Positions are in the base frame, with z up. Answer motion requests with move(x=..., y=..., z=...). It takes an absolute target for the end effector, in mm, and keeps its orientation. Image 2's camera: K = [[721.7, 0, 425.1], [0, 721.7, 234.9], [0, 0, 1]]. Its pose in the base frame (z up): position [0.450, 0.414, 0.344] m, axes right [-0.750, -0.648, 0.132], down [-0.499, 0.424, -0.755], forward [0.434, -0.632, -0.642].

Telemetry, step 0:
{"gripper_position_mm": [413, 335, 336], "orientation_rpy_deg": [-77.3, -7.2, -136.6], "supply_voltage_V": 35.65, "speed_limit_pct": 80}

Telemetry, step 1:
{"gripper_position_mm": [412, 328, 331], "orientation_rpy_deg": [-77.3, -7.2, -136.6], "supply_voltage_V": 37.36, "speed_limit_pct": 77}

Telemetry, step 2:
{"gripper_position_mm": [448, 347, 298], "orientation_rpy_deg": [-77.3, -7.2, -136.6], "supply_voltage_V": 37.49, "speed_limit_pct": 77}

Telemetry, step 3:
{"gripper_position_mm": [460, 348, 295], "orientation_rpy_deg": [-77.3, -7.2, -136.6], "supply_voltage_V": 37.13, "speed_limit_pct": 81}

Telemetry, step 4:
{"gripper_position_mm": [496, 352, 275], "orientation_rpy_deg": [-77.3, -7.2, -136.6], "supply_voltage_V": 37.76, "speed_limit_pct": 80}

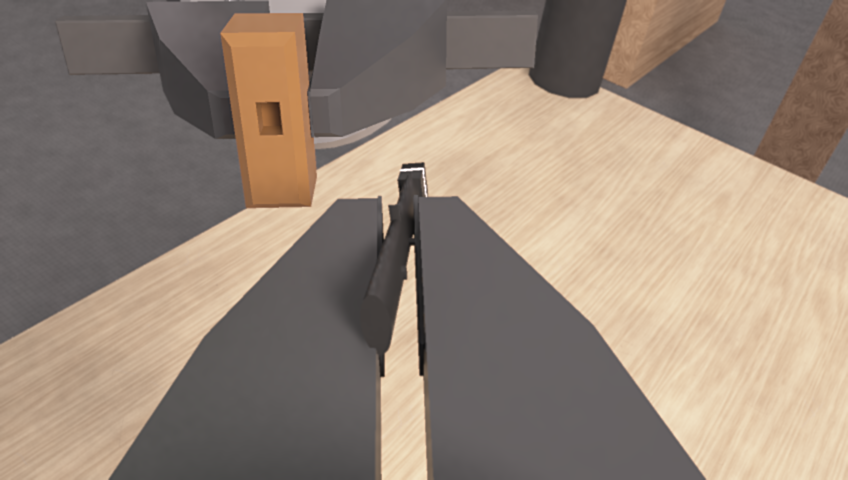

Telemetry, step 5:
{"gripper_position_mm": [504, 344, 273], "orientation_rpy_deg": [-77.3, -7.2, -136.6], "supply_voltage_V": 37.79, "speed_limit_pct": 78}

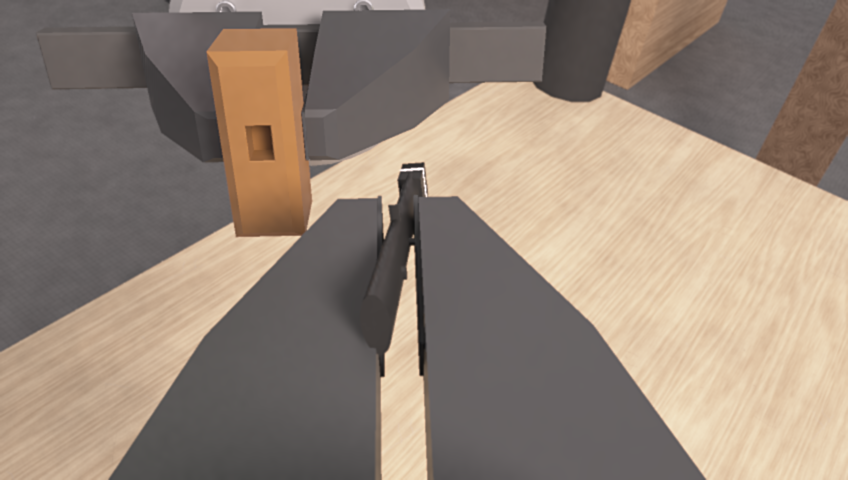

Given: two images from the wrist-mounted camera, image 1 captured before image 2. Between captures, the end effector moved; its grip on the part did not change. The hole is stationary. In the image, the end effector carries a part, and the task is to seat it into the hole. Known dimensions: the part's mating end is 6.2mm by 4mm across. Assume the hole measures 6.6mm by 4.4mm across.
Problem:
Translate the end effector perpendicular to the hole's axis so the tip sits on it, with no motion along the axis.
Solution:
move(x=525, y=362, z=276)
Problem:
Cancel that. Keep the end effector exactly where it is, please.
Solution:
move(x=504, y=344, z=273)
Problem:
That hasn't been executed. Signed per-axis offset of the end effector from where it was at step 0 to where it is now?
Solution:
[91, 9, -63]
